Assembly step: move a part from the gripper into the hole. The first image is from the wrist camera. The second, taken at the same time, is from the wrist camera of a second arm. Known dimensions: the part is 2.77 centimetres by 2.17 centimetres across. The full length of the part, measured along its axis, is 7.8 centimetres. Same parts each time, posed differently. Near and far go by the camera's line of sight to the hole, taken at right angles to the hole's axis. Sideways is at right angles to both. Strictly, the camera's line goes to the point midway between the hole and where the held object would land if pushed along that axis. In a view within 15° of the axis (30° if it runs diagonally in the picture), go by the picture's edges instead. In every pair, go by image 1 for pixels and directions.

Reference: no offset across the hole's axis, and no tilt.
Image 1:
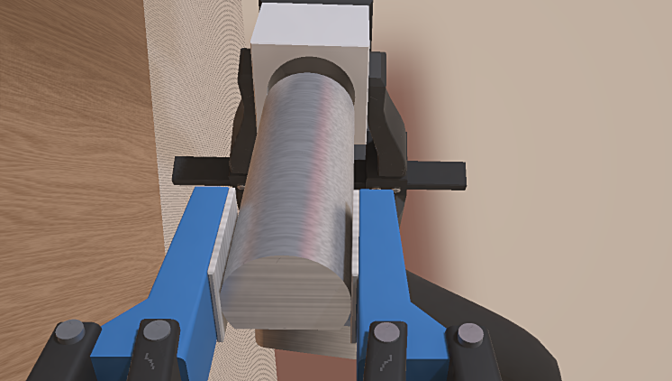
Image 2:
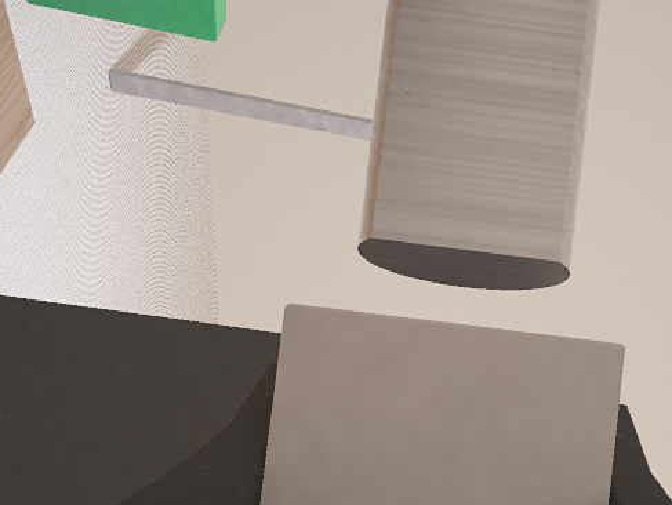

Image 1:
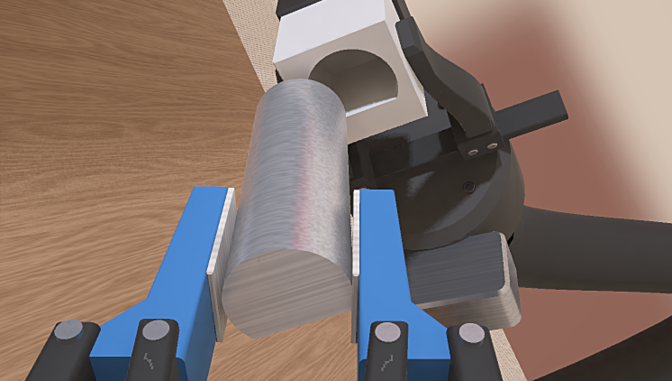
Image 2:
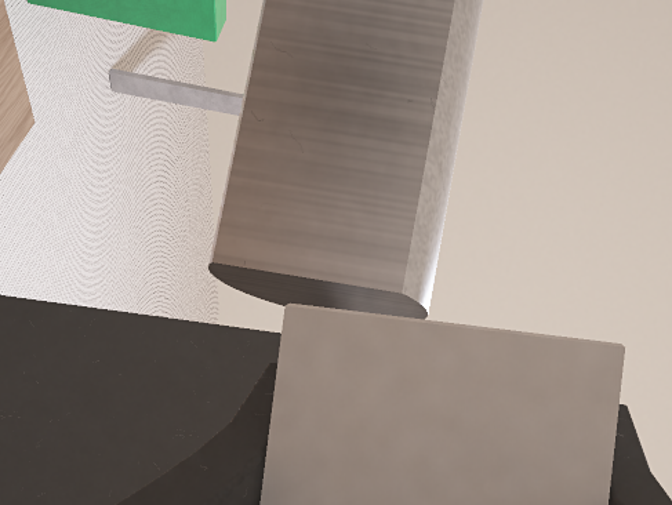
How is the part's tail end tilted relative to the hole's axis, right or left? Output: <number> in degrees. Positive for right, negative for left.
1
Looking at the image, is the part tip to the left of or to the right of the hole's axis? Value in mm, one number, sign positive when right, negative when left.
-15.2
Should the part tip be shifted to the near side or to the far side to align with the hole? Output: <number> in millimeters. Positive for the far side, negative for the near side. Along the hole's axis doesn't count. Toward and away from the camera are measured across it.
-9.1
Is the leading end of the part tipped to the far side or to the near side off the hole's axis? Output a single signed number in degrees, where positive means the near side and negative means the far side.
-4
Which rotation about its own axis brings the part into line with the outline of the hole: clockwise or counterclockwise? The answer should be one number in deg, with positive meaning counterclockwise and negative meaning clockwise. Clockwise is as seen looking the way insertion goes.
3
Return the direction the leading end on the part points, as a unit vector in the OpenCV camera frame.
[-0.06, -0.54, 0.84]

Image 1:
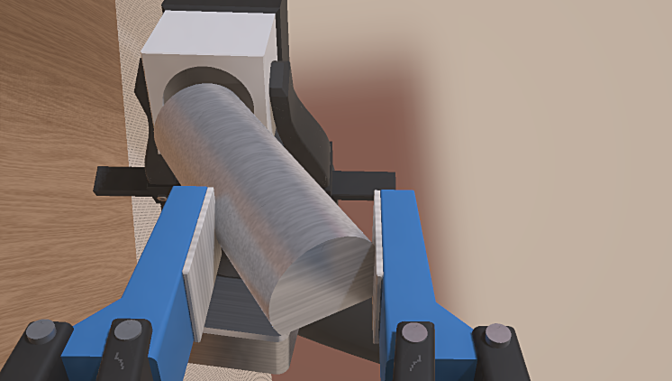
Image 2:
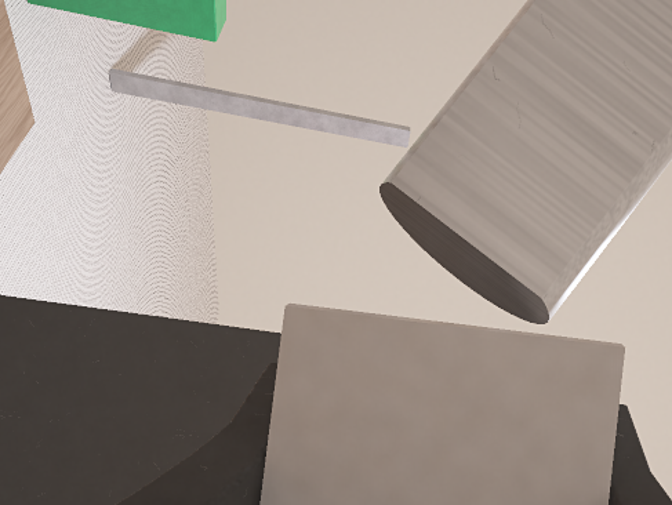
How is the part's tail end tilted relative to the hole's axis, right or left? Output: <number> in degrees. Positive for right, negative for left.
28
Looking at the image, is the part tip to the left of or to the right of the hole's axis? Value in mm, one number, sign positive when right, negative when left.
-0.1
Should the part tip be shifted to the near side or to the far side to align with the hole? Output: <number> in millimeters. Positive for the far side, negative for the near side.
-0.1
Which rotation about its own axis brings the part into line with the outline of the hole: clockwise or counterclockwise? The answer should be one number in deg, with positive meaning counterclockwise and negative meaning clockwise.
0
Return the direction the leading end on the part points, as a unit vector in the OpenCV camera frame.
[-0.53, -0.49, 0.69]

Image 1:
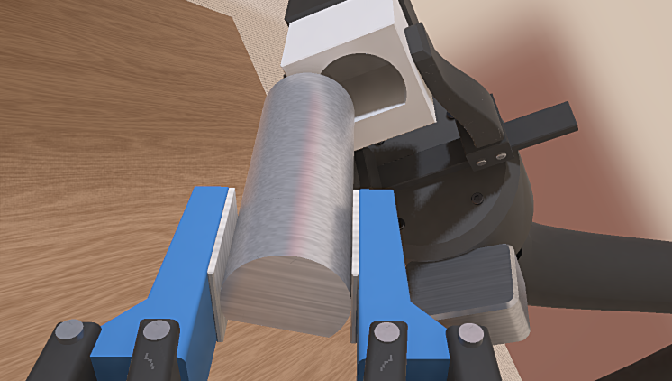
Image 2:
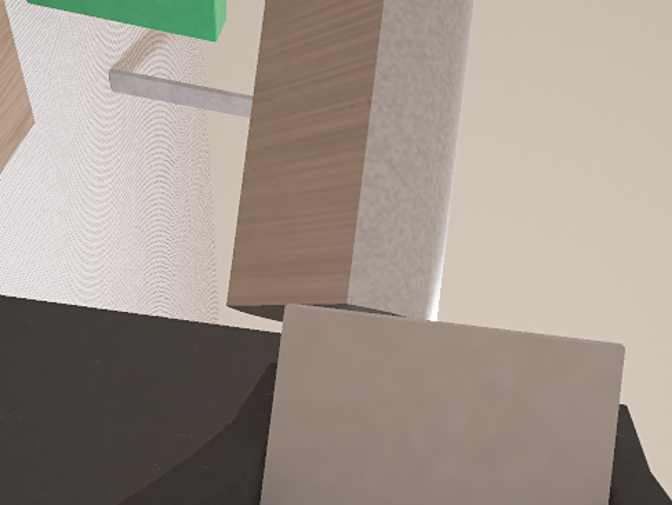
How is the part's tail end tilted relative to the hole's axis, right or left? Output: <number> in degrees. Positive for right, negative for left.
0
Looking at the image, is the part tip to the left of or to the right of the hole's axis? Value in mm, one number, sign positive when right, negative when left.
-15.2
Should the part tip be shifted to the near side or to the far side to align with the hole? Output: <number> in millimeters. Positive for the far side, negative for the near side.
-6.7
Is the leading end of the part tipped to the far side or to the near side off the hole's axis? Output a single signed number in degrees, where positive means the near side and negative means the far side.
0
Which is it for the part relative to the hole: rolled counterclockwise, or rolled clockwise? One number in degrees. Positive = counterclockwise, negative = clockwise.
-38
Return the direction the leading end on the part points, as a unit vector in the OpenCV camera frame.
[-0.02, -0.57, 0.82]
